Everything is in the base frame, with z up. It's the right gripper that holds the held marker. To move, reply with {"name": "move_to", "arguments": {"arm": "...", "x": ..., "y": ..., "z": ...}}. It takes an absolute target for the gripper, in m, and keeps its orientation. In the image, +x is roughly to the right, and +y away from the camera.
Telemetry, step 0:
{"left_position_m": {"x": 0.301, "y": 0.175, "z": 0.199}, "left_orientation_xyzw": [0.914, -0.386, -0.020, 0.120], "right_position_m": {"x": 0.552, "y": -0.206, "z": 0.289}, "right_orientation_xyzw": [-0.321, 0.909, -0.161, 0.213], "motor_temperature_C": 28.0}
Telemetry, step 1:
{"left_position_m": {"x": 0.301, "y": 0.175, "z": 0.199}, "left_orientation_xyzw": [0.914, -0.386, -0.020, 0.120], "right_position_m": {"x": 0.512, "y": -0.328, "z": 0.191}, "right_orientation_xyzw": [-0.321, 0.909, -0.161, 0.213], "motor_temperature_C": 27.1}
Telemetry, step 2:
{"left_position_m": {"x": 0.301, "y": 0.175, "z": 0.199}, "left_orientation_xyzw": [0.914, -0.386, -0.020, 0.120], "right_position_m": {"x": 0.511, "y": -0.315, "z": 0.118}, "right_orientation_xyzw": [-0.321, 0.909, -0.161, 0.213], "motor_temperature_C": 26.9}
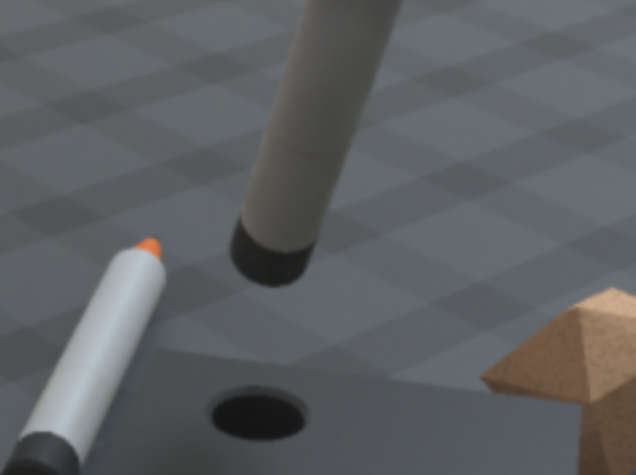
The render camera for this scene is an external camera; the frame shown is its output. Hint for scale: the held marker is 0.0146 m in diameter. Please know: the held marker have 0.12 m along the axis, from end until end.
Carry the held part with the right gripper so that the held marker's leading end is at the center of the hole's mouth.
{"name": "move_to", "arguments": {"arm": "right", "x": 0.510, "y": -0.322, "z": 0.091}}

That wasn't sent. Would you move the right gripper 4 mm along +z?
{"name": "move_to", "arguments": {"arm": "right", "x": 0.511, "y": -0.315, "z": 0.122}}
